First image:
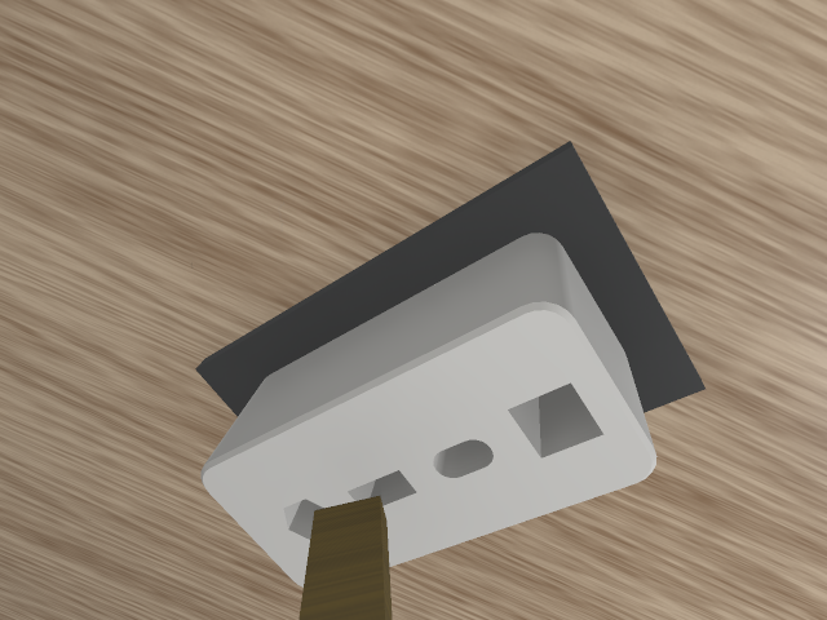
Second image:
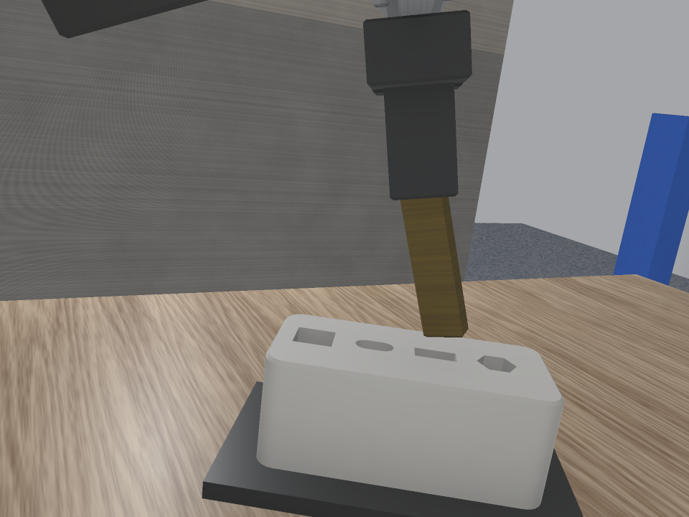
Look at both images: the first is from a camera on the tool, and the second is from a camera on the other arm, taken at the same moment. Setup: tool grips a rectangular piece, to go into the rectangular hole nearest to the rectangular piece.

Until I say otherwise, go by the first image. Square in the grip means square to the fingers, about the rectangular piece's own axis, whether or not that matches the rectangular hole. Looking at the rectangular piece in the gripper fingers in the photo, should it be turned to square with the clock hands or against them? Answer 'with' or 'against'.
against
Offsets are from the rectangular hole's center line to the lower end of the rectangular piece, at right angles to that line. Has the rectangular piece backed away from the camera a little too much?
No
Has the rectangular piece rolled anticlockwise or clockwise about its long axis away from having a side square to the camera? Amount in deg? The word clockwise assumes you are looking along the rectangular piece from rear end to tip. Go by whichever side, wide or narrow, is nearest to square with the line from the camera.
anticlockwise, 16°
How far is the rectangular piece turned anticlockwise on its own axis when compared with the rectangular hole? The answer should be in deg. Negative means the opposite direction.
-22
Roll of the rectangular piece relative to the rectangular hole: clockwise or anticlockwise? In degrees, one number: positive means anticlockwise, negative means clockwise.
-22
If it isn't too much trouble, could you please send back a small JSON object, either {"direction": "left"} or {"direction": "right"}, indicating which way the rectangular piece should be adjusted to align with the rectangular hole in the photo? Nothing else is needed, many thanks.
{"direction": "right"}
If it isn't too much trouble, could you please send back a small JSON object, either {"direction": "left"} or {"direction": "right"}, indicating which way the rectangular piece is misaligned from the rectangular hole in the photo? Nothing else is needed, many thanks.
{"direction": "left"}
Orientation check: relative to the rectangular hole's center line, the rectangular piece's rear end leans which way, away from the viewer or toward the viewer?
toward
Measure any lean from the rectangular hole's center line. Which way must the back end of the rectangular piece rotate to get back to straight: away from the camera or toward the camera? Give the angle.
Away from the camera, 15°
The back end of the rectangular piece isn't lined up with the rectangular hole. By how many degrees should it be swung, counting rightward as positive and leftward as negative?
-10°
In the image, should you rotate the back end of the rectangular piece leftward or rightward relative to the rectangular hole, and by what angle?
Leftward, 10°
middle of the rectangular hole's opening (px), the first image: (381, 492)
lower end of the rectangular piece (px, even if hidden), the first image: (351, 513)
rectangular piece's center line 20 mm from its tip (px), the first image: (348, 572)
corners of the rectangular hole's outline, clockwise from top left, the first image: (347, 491), (399, 470), (417, 492), (365, 512)
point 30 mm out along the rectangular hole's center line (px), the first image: (351, 595)
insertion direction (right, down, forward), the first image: [0.16, -0.45, 0.88]
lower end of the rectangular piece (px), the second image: (446, 334)
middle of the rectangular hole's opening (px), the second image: (435, 354)
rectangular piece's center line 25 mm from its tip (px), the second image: (436, 273)
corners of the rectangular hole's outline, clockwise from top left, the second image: (414, 347), (455, 353), (456, 361), (414, 355)
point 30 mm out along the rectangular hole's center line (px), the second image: (447, 283)
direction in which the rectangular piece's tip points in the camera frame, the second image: [0.19, 0.95, 0.25]
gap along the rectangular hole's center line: 1.12 cm
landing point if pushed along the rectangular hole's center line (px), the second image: (441, 360)
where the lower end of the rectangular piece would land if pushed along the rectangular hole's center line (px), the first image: (362, 480)
